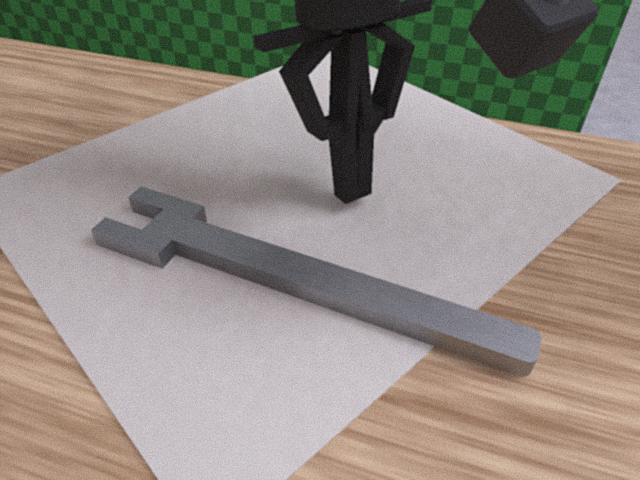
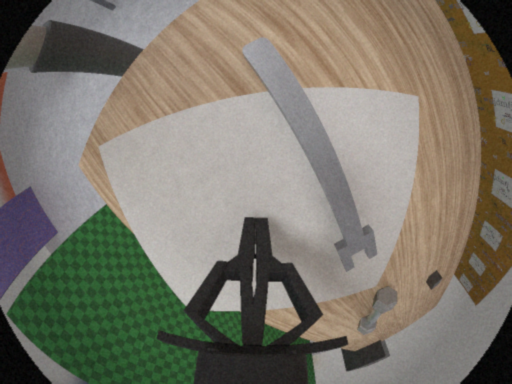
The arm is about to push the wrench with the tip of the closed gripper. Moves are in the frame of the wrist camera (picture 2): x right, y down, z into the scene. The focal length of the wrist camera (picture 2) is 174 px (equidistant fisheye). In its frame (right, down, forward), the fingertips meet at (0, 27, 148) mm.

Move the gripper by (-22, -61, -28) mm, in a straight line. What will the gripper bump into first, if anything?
Nothing

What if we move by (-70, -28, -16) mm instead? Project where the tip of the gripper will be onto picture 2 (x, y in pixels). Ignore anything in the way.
(171, 190)
